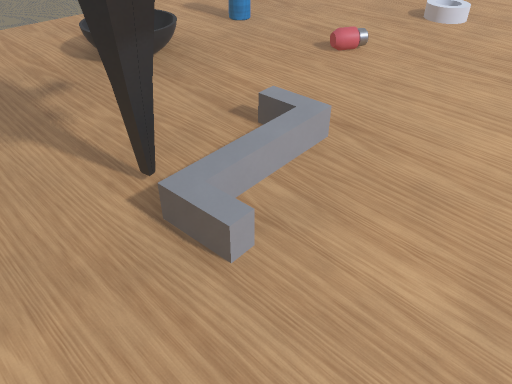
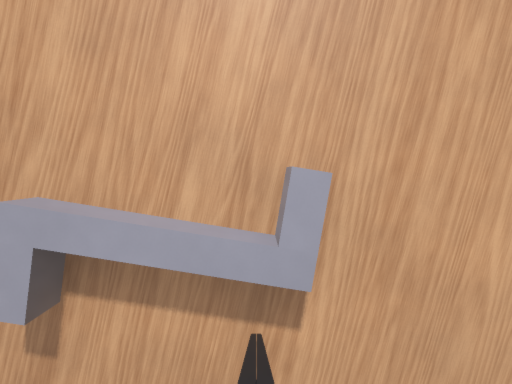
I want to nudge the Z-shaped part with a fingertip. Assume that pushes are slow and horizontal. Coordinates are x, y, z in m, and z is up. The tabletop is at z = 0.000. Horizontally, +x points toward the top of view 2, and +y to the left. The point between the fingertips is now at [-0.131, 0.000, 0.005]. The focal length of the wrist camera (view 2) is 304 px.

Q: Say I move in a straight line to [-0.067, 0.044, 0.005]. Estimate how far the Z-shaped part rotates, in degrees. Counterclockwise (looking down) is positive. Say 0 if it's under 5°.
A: 12
